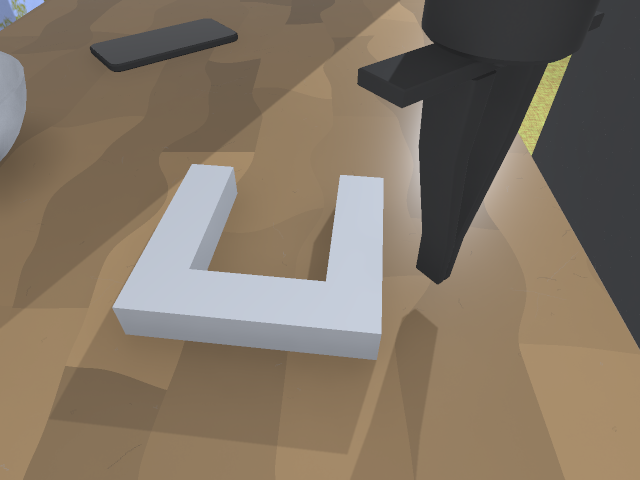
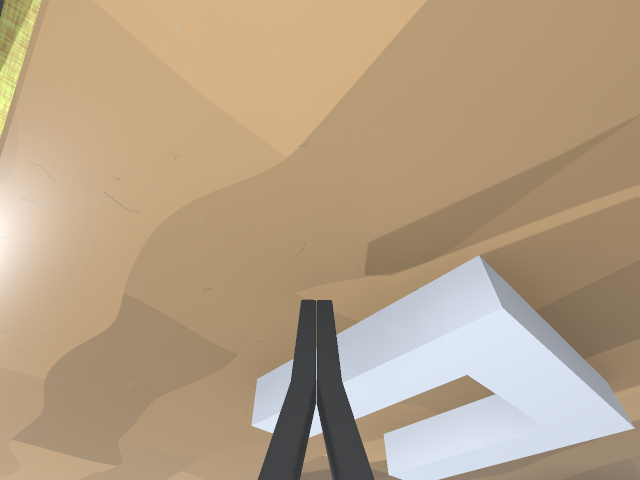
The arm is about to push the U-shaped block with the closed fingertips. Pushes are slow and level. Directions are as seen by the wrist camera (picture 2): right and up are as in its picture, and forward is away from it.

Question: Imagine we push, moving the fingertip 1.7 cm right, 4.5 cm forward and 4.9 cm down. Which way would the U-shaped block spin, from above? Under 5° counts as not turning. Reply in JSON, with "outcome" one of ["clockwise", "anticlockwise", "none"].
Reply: {"outcome": "anticlockwise"}
